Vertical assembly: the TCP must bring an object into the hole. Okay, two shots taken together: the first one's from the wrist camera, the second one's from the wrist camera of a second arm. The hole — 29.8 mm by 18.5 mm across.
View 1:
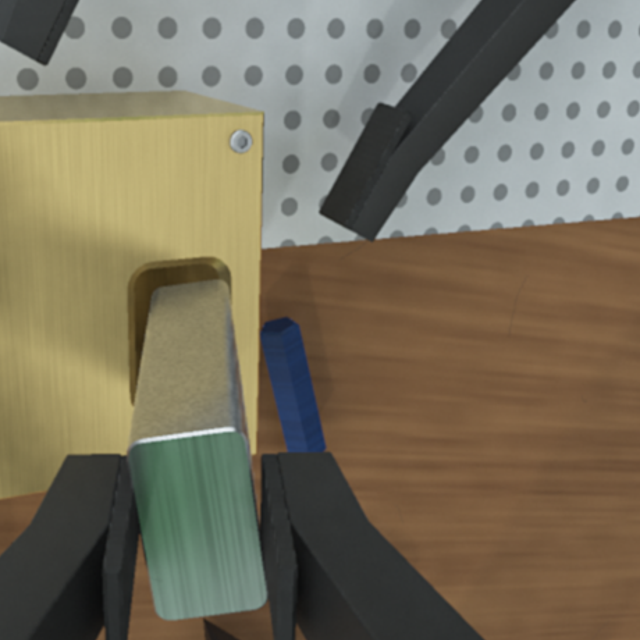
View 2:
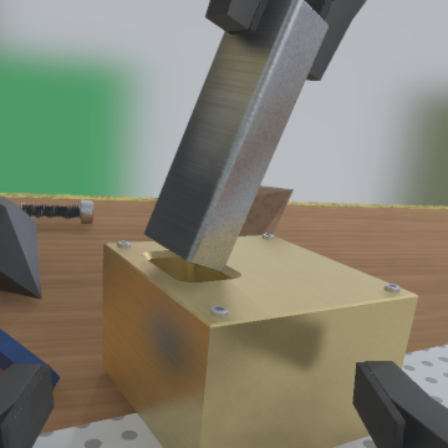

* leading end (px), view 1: (198, 346)
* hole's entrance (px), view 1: (180, 338)
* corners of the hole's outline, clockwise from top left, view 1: (136, 272), (222, 264), (221, 398), (139, 411)
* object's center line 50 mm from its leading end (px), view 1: (198, 447)
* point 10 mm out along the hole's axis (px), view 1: (197, 354)
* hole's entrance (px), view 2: (189, 264)
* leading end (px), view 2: (182, 253)
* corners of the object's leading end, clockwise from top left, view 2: (140, 233), (177, 245), (225, 273), (187, 262)
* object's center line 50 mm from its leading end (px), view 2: (246, 97)
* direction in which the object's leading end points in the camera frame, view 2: [-0.39, 0.90, 0.17]
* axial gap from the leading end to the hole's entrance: 3.6 mm
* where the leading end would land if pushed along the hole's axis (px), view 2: (181, 264)
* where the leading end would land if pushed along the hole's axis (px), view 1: (192, 340)
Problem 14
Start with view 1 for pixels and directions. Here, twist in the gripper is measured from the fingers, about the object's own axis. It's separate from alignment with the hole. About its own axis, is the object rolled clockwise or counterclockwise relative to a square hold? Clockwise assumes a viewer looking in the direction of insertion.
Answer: counterclockwise
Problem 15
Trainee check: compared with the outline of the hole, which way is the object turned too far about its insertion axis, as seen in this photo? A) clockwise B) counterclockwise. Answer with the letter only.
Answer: B
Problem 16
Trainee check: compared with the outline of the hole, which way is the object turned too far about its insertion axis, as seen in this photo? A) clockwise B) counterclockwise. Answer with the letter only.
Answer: B
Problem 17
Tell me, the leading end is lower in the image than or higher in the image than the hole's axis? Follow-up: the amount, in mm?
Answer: lower, 0.9 mm
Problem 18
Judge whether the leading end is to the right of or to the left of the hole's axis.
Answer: right
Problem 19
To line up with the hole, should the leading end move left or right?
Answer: left
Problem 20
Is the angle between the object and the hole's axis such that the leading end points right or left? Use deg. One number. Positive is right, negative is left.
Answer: 20
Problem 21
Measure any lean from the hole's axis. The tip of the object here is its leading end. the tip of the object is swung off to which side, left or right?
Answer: right
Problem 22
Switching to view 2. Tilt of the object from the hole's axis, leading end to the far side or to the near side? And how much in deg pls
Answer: near side, 9°
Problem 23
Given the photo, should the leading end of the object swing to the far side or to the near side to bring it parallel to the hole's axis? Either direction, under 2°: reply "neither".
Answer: far side
